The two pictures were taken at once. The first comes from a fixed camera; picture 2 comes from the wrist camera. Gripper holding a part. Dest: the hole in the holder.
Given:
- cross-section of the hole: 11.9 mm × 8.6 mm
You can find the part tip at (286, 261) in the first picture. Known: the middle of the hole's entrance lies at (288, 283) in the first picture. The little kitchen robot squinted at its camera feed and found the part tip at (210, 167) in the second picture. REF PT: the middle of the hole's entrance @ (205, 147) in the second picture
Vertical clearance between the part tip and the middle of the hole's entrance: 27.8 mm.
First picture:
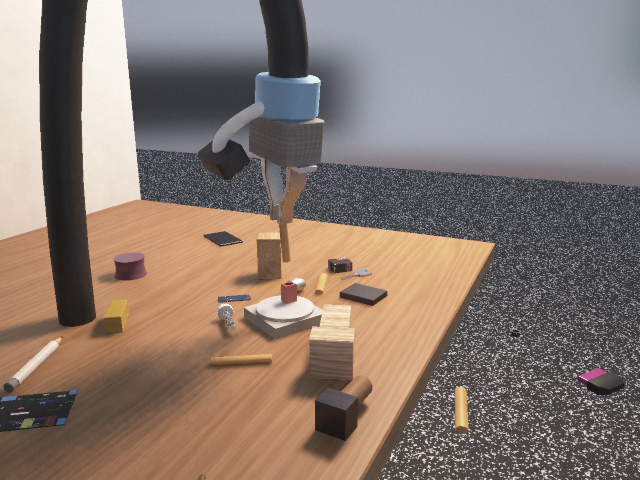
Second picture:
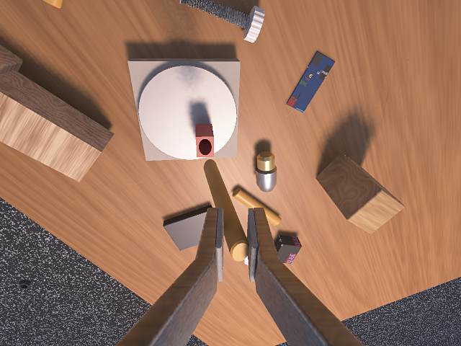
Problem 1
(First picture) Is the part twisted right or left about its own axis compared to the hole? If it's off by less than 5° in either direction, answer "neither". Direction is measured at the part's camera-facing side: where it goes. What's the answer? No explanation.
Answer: neither
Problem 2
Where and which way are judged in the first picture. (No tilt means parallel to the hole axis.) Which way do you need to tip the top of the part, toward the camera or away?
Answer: toward
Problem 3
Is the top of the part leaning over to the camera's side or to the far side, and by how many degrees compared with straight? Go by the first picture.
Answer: To the far side, 6 degrees.
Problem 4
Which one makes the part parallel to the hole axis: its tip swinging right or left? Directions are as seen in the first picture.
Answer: left
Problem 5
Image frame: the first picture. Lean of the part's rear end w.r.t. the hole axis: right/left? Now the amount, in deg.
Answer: left, 4°
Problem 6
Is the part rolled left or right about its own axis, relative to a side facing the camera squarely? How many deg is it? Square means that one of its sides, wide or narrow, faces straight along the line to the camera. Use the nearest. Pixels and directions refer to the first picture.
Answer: Unclear from this view: somewhere between 11° right and 62° right. A closer look or another angle would help.
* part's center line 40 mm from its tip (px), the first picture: (283, 228)
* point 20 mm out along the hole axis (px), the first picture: (288, 268)
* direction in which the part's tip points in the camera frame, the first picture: [0.08, 0.98, 0.20]
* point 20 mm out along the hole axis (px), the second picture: (206, 162)
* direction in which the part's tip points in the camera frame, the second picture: [-0.25, -0.51, 0.82]
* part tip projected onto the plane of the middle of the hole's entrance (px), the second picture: (208, 145)
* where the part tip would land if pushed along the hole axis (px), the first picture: (287, 283)
